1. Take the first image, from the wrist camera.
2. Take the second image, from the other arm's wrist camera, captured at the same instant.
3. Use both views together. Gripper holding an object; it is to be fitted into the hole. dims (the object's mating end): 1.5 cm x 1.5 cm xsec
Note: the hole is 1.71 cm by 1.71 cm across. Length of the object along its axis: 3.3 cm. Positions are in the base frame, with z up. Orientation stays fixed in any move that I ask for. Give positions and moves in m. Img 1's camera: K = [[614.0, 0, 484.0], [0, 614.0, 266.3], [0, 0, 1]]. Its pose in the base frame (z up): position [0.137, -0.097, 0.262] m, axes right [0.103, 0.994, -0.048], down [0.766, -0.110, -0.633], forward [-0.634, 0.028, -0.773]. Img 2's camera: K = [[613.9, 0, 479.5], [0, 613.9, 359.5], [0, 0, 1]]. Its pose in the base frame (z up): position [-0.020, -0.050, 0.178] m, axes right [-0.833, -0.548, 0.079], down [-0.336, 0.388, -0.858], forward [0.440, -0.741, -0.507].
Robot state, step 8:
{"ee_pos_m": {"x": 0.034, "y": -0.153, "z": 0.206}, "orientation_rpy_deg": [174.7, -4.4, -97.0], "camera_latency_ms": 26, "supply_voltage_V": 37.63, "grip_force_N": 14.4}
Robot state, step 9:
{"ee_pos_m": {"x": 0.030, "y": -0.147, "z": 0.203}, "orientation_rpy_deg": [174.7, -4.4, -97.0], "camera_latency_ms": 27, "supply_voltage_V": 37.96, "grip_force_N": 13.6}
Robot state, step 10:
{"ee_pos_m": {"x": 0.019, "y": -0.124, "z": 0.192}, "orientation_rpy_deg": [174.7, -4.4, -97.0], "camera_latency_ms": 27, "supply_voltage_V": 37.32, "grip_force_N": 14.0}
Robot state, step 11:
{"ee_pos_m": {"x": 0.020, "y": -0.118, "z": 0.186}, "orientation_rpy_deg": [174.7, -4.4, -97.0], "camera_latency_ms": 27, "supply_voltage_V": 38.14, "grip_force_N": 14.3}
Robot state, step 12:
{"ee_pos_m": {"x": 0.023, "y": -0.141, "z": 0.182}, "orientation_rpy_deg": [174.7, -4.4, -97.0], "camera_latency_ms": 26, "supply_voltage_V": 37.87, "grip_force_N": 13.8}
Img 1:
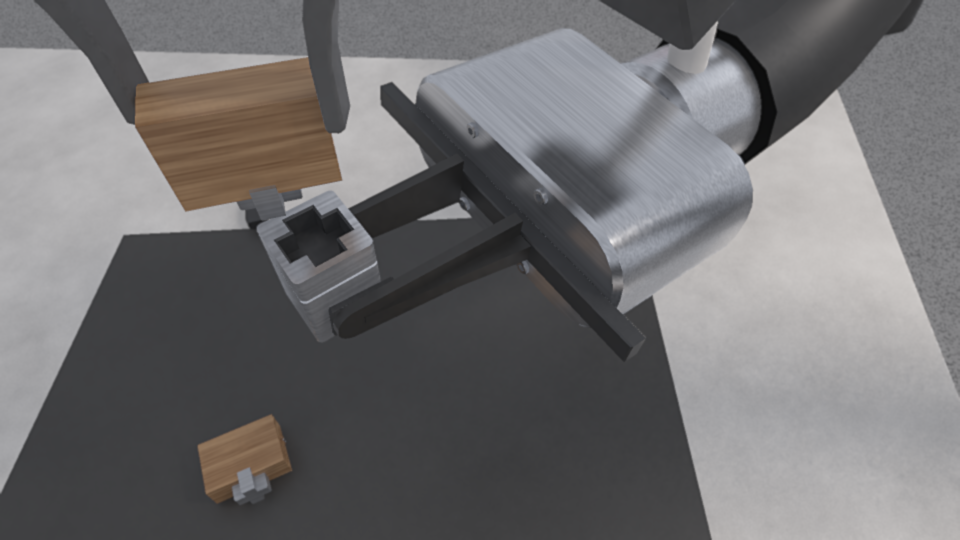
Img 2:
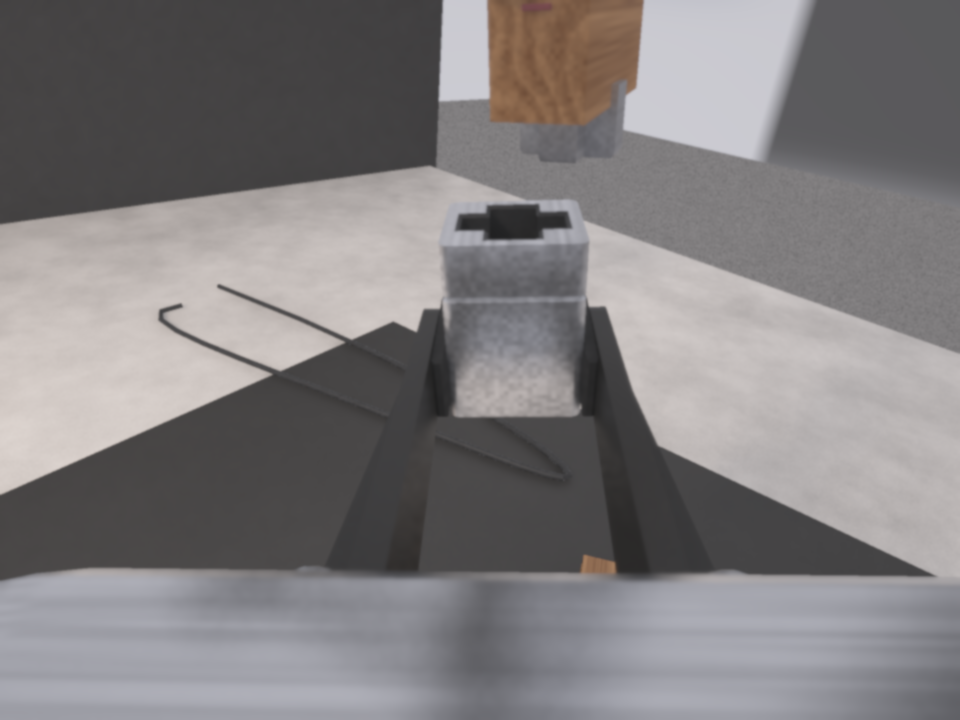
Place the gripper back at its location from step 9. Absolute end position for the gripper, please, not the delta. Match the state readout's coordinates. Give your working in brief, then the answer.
Now at {"x": 0.023, "y": -0.141, "z": 0.182}
Move by {"x": 0.007, "y": -0.006, "z": 0.021}
x: 0.023 + 0.007 = 0.030
y: -0.141 - 0.006 = -0.147
z: 0.182 + 0.021 = 0.203
Answer: {"x": 0.030, "y": -0.147, "z": 0.203}
